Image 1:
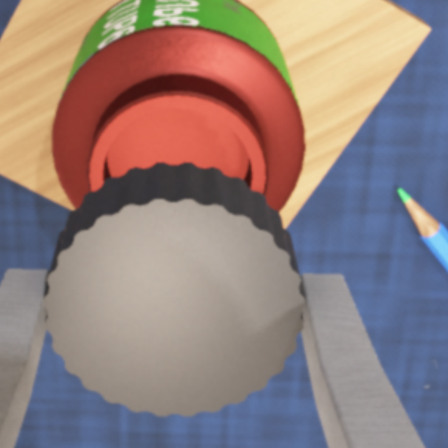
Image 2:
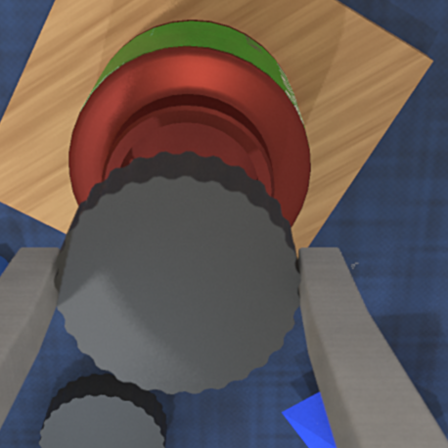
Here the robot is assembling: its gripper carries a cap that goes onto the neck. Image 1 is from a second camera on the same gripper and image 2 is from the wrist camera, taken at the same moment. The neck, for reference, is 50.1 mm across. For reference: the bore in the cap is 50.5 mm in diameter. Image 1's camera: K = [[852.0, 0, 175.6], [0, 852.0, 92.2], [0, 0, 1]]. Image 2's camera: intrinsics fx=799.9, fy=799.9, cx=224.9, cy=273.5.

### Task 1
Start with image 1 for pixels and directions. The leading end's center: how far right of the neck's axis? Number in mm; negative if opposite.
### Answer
0.0
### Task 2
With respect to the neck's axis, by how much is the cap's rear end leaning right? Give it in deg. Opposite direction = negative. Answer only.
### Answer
0
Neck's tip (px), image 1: (177, 177)
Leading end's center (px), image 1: (174, 269)
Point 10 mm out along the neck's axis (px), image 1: (177, 194)
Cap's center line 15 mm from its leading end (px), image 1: (174, 310)
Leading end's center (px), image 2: (181, 260)
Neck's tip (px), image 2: (187, 192)
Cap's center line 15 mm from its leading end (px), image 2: (178, 289)
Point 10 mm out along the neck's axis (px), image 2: (186, 205)
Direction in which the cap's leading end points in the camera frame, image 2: [0.00, -0.45, 0.89]
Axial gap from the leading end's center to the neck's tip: 44.8 mm
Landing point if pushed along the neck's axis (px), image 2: (188, 192)
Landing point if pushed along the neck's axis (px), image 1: (177, 177)
